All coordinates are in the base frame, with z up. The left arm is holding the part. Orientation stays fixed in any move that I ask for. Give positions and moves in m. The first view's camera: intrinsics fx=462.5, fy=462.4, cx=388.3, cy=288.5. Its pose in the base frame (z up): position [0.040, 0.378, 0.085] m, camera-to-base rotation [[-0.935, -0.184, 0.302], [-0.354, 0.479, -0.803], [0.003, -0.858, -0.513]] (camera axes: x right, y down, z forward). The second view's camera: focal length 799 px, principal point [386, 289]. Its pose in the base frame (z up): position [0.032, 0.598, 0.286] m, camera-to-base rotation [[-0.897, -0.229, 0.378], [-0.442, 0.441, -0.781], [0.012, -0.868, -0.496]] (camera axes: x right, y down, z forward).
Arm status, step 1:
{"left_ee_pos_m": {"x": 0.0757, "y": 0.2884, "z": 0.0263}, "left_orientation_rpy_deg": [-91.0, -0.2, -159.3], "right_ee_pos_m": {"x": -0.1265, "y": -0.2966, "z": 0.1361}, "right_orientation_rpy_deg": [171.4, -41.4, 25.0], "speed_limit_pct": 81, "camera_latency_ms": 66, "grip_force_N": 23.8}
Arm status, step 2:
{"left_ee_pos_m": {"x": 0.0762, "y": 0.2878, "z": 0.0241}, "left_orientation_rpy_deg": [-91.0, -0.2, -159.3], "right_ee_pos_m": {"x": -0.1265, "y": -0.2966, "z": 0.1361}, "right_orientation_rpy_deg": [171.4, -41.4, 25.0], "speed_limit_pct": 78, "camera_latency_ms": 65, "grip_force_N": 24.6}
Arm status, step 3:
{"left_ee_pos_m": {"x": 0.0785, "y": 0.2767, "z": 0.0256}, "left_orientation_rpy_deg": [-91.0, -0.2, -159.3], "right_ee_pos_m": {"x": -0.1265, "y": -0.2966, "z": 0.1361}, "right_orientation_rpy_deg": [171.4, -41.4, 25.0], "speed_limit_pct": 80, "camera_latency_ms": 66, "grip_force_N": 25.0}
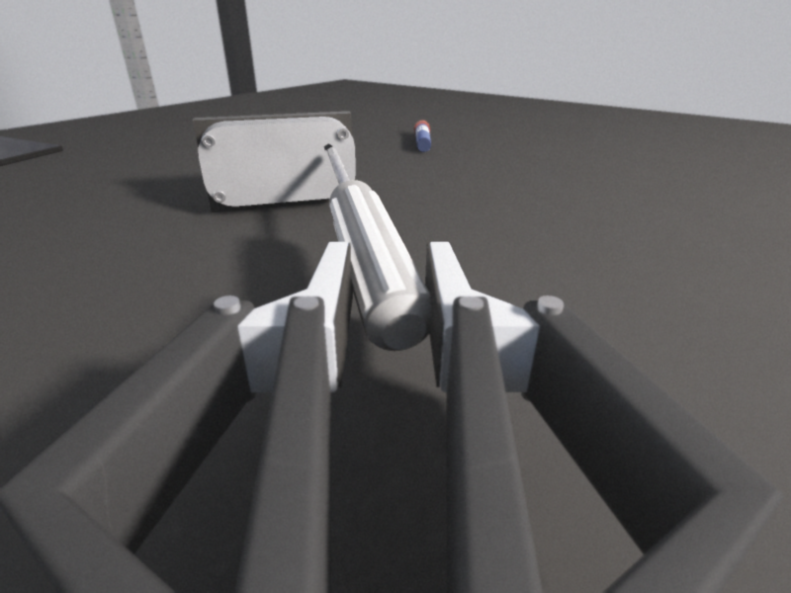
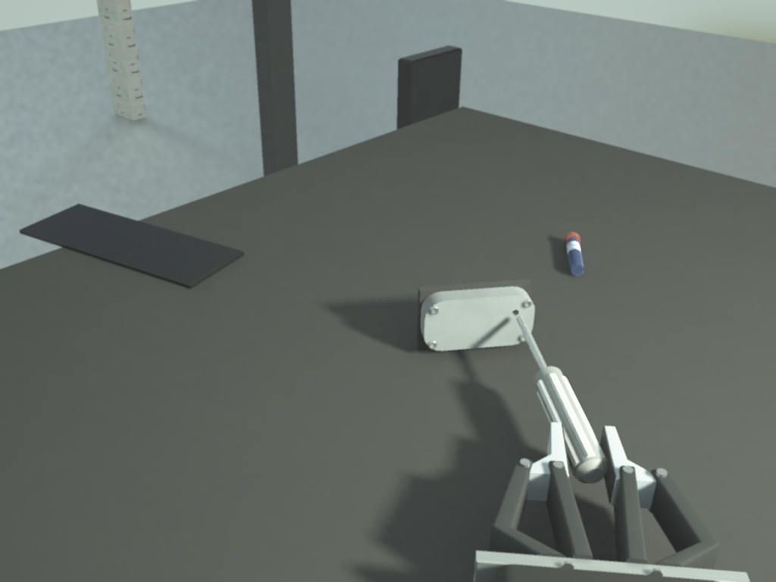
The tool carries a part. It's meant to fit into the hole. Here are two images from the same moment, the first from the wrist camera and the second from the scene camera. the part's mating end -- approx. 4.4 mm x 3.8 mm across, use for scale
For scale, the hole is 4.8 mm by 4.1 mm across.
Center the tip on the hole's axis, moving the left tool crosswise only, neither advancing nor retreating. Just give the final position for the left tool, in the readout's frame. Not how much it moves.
{"x": 0.0790, "y": 0.2771, "z": 0.0255}
